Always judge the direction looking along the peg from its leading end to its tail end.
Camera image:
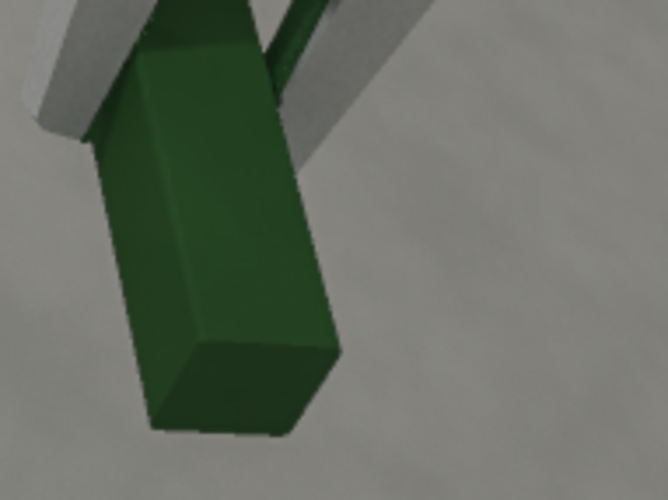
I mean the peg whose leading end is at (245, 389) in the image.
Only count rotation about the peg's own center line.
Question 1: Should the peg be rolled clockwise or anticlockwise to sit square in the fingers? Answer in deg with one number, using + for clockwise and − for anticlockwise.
14
